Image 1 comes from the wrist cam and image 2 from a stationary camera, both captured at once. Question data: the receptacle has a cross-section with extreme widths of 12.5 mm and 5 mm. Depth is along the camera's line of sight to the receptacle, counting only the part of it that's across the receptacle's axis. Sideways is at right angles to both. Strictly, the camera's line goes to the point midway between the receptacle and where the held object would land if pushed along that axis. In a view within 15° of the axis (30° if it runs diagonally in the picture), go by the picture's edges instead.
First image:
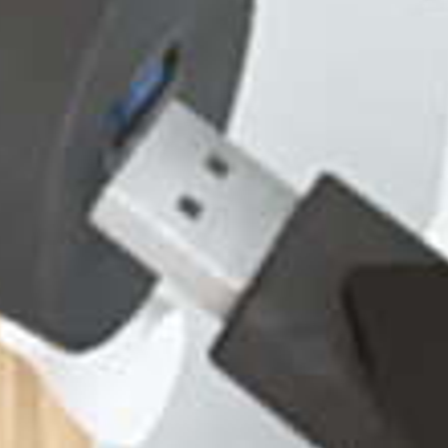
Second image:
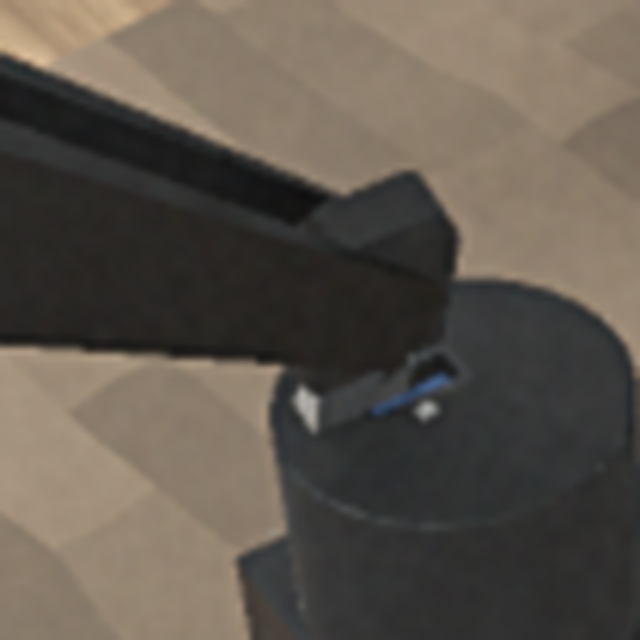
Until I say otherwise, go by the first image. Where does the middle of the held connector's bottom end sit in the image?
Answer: (130, 155)

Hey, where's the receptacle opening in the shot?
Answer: (145, 95)

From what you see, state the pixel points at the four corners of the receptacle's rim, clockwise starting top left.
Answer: (179, 31), (176, 78), (110, 163), (112, 113)

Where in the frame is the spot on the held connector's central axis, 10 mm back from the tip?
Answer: (241, 241)

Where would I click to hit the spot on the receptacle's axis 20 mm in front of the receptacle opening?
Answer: (390, 201)

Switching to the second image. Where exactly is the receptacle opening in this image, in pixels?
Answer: (404, 385)

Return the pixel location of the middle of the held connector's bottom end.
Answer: (352, 398)

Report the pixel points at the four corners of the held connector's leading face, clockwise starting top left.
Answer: (295, 403), (389, 362), (408, 392), (314, 434)

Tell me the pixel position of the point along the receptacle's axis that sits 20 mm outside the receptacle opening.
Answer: (387, 249)

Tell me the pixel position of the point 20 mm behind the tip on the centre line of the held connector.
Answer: (365, 301)

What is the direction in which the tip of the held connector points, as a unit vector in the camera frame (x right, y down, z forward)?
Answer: [-0.16, 0.54, 0.83]

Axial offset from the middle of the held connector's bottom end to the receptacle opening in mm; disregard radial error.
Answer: 1.9 mm

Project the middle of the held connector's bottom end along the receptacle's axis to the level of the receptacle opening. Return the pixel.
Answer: (354, 410)

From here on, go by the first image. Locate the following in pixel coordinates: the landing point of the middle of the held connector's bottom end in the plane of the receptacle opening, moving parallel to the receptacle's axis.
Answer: (108, 145)

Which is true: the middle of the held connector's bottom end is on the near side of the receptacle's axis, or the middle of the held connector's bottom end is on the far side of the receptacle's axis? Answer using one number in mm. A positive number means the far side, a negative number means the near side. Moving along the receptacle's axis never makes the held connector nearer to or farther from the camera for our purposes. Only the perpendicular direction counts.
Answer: -4.6

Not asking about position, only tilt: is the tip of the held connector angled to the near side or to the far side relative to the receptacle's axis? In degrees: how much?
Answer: 14.3° to the near side

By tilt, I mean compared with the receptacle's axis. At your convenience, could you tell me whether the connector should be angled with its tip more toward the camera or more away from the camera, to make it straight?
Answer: Away

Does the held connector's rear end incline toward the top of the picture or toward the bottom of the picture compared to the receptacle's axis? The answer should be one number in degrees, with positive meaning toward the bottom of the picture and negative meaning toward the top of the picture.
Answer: 13.8

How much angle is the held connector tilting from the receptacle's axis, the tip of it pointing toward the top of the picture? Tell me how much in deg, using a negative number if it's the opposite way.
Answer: 13.8

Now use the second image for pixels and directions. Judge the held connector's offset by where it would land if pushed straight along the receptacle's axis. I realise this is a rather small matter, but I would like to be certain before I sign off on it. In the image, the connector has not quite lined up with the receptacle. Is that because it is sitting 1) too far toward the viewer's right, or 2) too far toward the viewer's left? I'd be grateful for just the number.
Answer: 2

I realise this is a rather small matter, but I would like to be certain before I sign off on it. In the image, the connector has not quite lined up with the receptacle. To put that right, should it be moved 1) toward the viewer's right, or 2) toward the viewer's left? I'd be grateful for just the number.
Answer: 1
